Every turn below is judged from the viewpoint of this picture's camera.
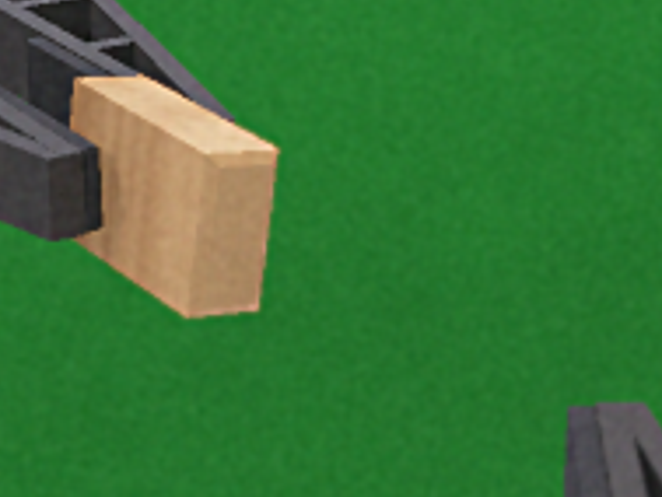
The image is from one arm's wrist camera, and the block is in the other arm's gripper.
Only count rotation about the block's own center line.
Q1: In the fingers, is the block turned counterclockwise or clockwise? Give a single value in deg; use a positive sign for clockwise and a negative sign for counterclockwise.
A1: 9

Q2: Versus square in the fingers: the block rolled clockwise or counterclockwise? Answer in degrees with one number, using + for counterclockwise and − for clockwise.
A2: -9
